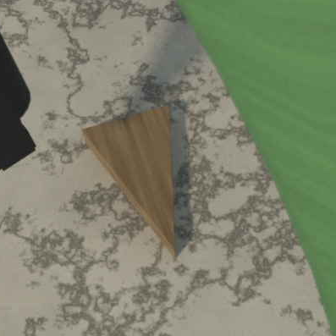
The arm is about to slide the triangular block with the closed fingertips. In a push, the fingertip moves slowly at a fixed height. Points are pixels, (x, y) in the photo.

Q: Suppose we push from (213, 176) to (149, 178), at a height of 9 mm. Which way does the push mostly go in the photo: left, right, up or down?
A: left

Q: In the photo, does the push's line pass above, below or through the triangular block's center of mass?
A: Below it

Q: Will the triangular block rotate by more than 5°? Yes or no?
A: Yes
